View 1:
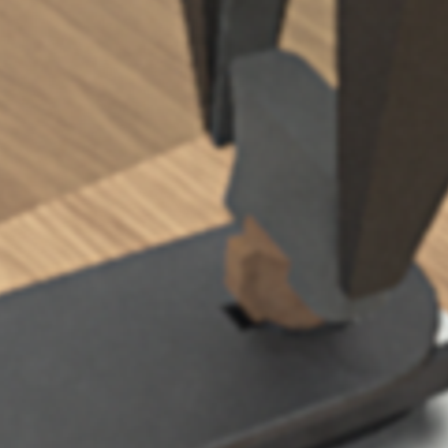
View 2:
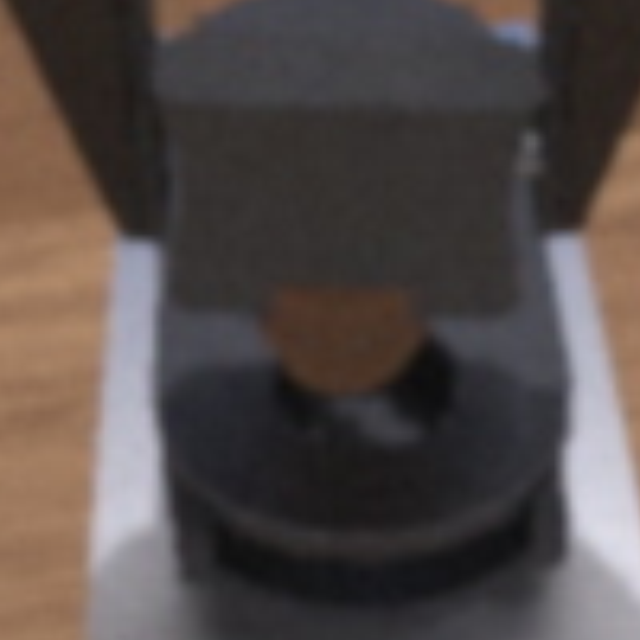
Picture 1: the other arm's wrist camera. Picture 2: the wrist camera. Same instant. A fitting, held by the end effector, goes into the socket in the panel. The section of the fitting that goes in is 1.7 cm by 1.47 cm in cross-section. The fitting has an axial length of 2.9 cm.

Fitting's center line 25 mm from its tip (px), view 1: [311, 139]
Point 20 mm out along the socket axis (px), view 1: [314, 171]
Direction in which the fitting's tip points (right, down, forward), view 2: [-0.03, 0.73, 0.68]
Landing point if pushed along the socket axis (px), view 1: [295, 309]
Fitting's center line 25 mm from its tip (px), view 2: [347, 112]
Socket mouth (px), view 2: [367, 378]
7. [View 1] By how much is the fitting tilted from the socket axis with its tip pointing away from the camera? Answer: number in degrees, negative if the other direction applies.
-2
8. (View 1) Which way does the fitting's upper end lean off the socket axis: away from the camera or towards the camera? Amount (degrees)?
Away, 2 deg
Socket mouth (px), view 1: [300, 295]
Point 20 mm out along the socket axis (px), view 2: [365, 191]
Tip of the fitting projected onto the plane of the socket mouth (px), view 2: [342, 364]
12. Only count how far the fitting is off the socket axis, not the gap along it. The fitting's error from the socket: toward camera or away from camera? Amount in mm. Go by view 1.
Toward camera, 3 mm.
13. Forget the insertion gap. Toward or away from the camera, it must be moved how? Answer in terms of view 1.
Away from the camera
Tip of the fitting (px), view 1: [296, 302]
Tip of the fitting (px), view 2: [341, 353]
